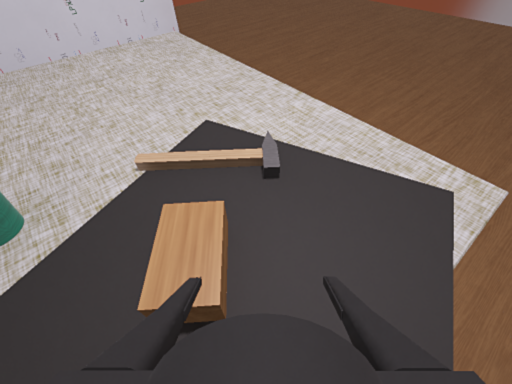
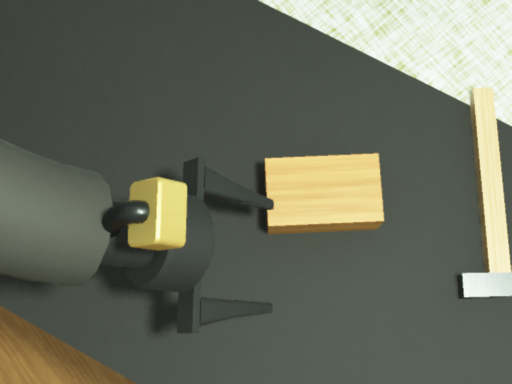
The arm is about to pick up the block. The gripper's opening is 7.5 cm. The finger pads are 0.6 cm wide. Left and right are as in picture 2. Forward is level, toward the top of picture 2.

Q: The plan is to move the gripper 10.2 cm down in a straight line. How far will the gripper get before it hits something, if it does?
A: About 3.7 cm
